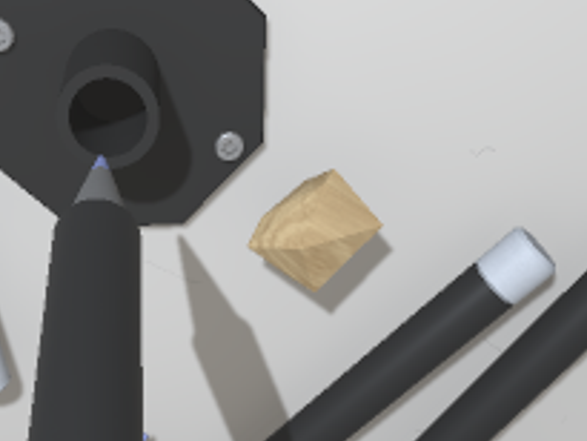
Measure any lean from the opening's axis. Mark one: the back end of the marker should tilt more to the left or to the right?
left
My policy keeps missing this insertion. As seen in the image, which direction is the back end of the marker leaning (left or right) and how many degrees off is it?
Right, 2 degrees
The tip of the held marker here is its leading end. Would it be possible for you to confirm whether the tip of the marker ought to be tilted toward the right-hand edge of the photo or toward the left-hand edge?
It ought to be tilted toward the right-hand edge.
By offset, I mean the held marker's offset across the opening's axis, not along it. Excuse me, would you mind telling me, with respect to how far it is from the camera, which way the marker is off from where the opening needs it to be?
Too near the camera
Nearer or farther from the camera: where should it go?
farther
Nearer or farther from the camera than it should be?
nearer
